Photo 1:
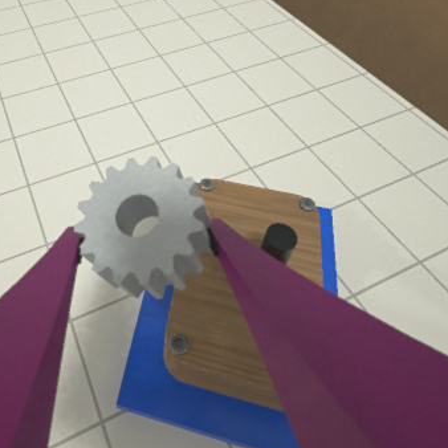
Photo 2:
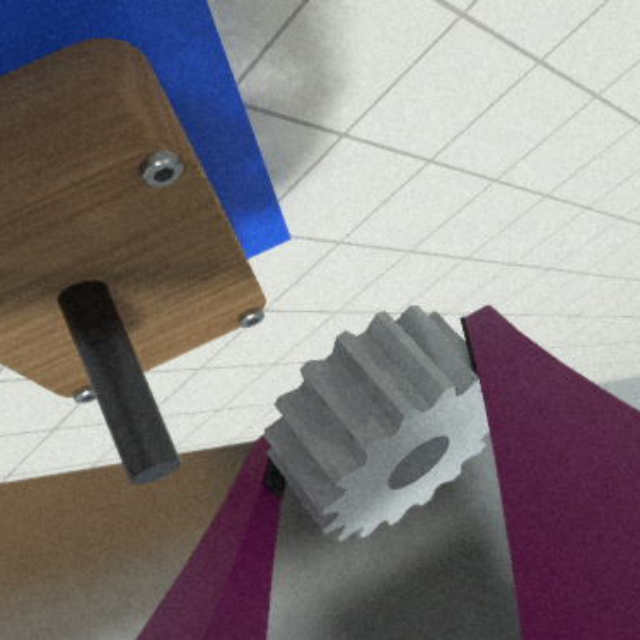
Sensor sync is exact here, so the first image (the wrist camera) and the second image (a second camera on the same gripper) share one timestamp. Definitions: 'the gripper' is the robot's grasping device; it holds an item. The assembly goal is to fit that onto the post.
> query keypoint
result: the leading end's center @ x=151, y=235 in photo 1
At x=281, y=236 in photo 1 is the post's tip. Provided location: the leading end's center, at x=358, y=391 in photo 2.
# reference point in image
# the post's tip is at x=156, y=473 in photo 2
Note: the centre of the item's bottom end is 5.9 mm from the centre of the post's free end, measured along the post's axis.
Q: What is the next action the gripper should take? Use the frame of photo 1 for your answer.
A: Tilt the item's tail end 11° right and 14° away from the camera, pivoting on its leading end. Shift the item 38.5 mm right and 16.8 mm away from the camera. Then guide it straight on.
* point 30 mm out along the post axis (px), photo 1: x=308, y=178
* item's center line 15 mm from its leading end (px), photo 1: x=138, y=217
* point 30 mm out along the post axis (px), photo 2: x=218, y=624
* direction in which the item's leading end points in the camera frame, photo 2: [-0.58, -0.69, 0.42]
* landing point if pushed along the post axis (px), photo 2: x=343, y=361
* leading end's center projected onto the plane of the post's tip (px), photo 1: x=151, y=245
